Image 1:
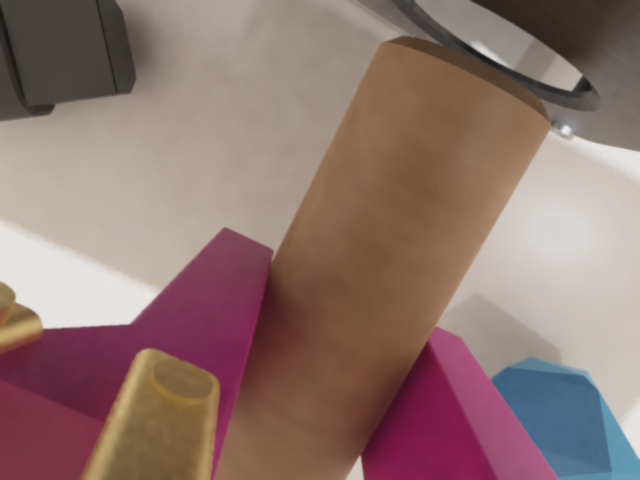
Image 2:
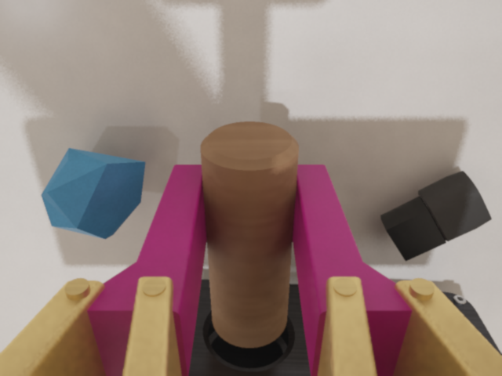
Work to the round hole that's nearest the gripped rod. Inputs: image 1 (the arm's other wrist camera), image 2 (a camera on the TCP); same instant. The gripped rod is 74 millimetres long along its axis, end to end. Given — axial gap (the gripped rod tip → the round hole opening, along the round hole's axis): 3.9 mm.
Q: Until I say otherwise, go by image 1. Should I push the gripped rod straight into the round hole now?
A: Not yet. Swing the gripped rod's tail end 4.3° left, pivoting on its tip. Shift the gripped rod 1.8 mm towards the camera. Then push it straight in.
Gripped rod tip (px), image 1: (469, 74)
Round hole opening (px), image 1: (488, 48)
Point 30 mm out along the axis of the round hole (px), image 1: (375, 227)
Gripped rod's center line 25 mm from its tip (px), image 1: (388, 225)
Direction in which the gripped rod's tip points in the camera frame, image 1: [0.44, -0.87, -0.21]
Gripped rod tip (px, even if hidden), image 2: (249, 319)
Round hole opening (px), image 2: (249, 330)
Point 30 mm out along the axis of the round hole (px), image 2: (255, 269)
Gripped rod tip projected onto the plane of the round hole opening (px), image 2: (248, 326)
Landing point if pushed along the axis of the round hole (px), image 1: (485, 49)
